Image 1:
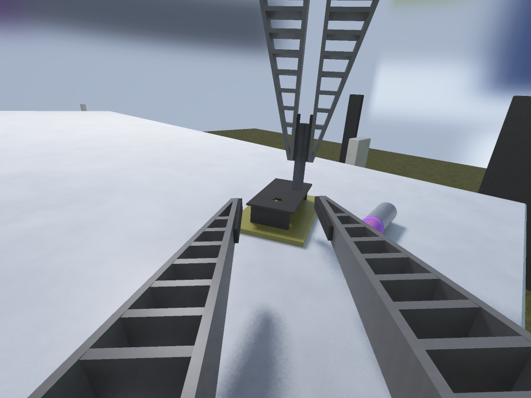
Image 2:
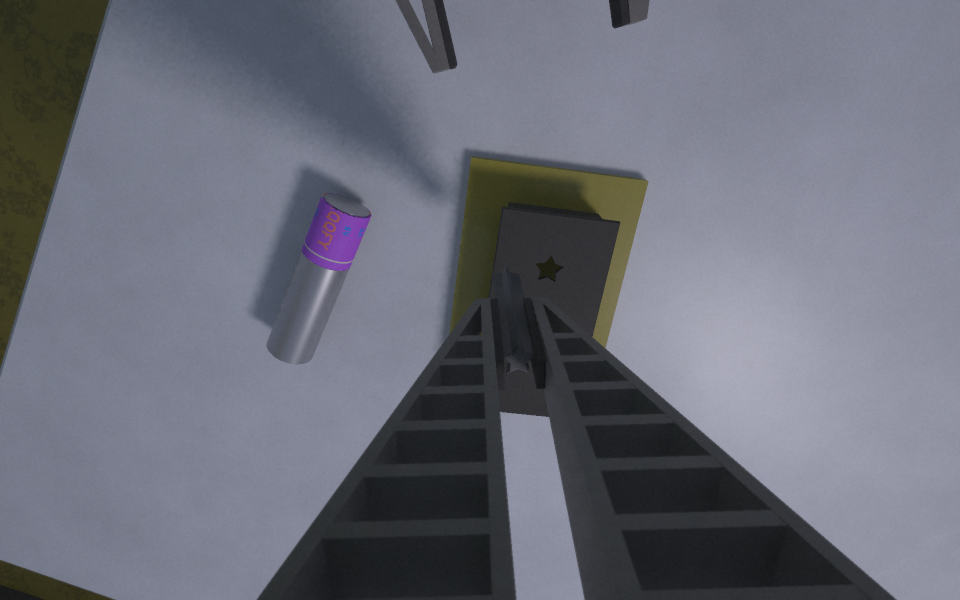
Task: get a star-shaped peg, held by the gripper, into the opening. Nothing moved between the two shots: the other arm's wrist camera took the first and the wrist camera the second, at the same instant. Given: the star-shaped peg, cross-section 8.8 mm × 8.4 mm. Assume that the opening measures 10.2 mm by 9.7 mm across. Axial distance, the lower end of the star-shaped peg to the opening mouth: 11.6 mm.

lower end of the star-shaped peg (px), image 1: (297, 189)
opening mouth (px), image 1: (277, 199)
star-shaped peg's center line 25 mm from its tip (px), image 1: (300, 160)
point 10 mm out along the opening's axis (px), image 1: (278, 188)
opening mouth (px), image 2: (548, 269)
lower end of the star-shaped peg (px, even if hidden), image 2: (505, 277)
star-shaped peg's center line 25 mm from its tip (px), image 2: (510, 310)
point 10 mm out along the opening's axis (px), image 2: (552, 280)
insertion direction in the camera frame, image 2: [-0.01, -0.41, 0.91]
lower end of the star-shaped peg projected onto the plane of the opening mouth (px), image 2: (503, 265)
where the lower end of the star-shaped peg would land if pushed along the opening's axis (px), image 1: (295, 202)

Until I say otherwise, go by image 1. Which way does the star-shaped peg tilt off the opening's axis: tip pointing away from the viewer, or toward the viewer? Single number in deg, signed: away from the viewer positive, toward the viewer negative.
0

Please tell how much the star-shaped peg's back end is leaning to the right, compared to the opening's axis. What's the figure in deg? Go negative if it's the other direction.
0

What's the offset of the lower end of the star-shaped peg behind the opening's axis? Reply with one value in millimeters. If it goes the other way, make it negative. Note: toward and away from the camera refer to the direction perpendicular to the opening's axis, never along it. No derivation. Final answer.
-3

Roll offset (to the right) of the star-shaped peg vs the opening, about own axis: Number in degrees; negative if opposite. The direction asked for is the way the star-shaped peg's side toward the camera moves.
9
